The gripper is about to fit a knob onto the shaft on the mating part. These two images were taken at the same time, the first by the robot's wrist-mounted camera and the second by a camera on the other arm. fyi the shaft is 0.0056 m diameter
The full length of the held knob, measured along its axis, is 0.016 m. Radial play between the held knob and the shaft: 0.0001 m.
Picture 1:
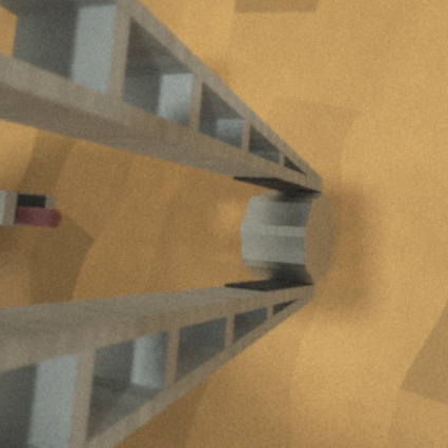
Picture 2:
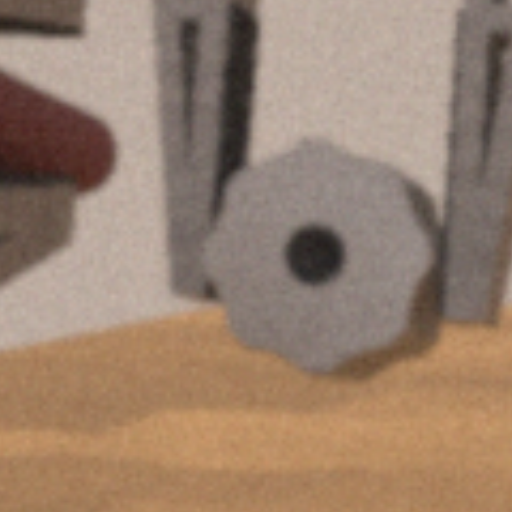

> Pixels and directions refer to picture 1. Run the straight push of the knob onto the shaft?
Yes. It's lined up and straight, so slide it straight on.
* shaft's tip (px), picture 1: (56, 218)
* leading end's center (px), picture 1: (259, 233)
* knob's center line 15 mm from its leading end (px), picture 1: (314, 237)
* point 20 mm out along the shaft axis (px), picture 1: (109, 222)
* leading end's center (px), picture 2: (315, 255)
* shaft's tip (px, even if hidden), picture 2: (81, 155)
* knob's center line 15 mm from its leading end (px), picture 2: (349, 269)
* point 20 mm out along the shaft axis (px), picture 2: (168, 192)
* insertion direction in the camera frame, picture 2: [-0.34, -0.23, -0.91]
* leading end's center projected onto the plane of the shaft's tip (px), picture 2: (81, 155)
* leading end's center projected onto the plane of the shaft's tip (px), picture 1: (56, 218)
